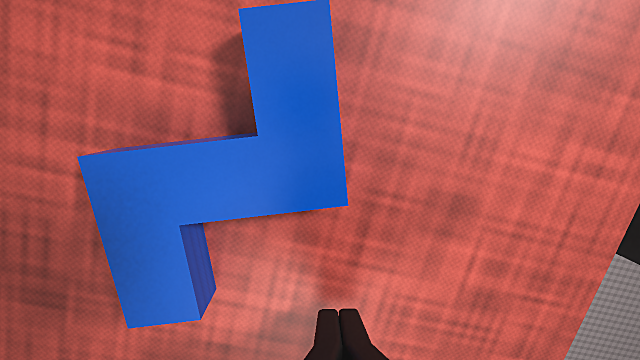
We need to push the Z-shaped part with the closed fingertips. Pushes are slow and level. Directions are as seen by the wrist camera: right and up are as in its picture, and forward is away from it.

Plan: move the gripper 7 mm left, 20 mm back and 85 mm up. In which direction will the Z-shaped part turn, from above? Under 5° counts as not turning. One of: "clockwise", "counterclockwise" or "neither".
counterclockwise

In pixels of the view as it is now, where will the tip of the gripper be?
(317, 84)
